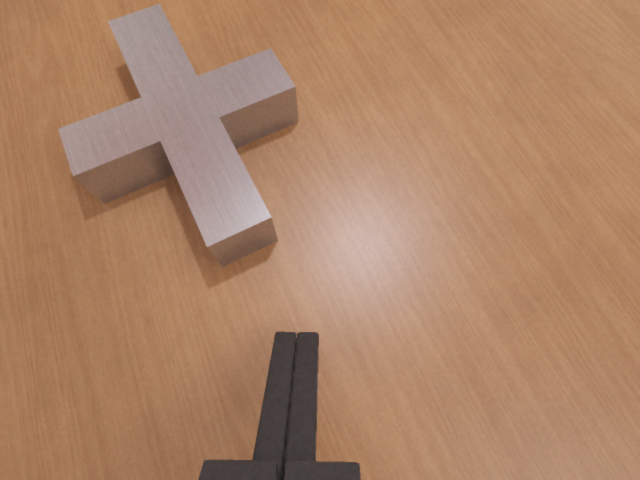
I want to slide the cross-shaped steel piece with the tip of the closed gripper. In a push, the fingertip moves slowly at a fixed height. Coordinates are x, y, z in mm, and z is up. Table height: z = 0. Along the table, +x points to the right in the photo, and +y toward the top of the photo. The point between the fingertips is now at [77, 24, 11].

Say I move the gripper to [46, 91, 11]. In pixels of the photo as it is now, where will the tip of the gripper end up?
[231, 189]

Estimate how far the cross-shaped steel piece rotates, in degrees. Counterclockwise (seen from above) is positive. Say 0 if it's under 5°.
0

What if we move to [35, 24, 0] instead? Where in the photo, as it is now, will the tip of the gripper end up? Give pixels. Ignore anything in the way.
[198, 345]
